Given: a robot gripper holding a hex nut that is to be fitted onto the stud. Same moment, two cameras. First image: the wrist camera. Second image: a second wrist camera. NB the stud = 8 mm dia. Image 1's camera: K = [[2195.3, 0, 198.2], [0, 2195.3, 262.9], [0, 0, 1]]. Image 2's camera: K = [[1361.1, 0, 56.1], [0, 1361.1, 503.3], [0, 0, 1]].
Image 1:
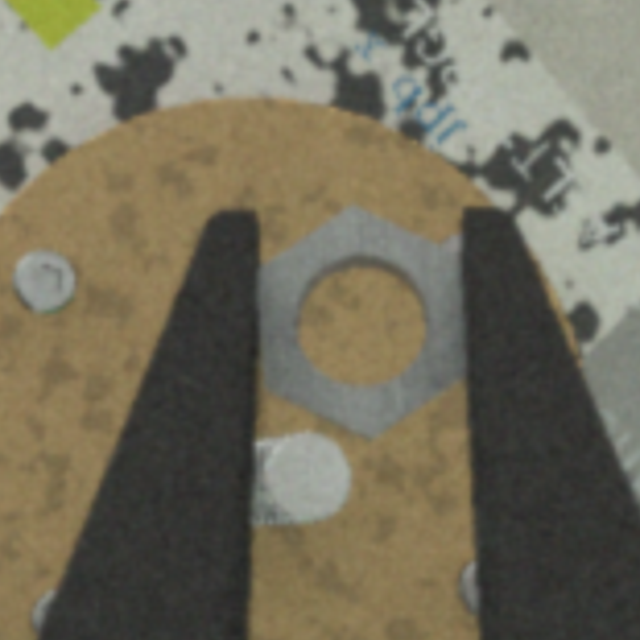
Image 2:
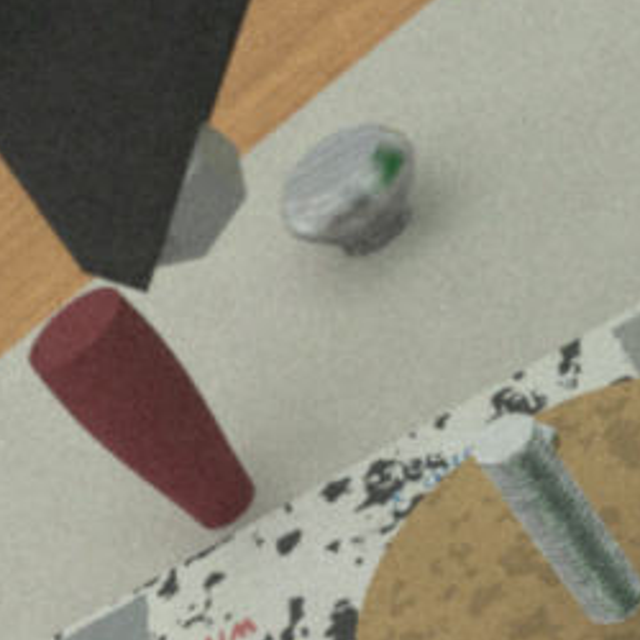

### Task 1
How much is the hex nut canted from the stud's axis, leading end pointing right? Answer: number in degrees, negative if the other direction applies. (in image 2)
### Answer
13
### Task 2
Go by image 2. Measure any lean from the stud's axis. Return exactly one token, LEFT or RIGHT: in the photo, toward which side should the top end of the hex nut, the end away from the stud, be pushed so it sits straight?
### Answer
RIGHT
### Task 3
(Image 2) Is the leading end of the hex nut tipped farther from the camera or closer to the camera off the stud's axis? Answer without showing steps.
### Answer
Farther
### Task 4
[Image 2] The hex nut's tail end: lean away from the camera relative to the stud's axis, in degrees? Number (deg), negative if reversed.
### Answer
-11
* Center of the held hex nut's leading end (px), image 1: (361, 330)
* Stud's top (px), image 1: (308, 477)
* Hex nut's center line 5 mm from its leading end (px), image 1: (361, 322)
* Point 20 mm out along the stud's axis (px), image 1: (376, 468)
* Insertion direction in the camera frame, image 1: [-0.22, 0.13, 0.97]
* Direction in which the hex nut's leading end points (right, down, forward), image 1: [0.07, 0.12, 0.99]
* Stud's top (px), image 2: (502, 436)
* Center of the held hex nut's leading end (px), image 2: (196, 209)
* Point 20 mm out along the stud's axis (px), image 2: (418, 315)
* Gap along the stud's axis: 45 mm
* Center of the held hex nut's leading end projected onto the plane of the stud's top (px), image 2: (412, 491)
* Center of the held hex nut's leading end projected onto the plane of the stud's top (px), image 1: (210, 381)
